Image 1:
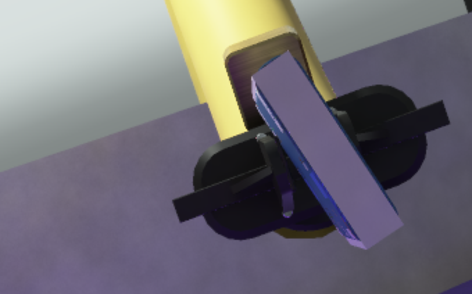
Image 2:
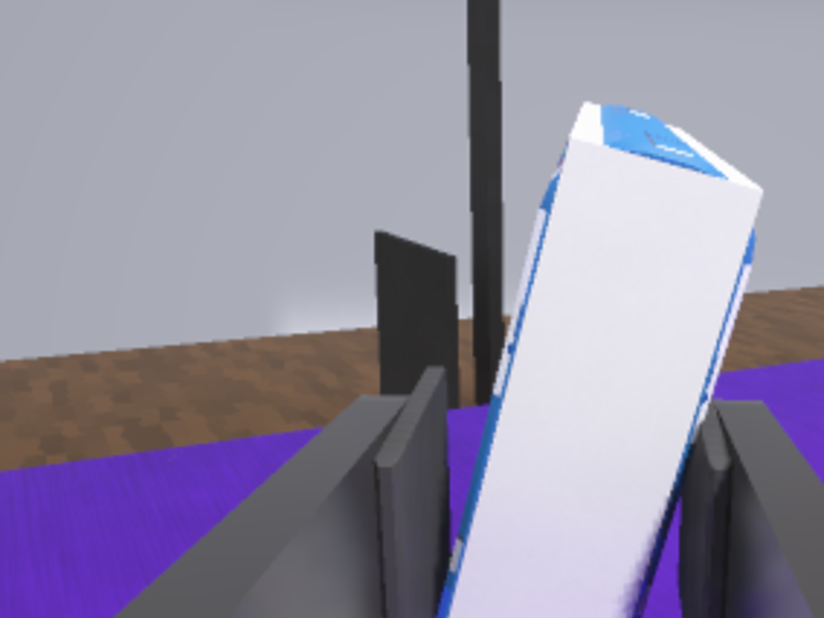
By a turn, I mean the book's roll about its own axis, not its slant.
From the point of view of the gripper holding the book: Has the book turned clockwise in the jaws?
yes

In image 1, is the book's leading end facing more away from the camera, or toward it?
toward

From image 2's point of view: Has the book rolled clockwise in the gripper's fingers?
yes

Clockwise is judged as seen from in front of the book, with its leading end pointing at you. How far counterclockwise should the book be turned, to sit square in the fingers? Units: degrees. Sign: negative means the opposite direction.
-14
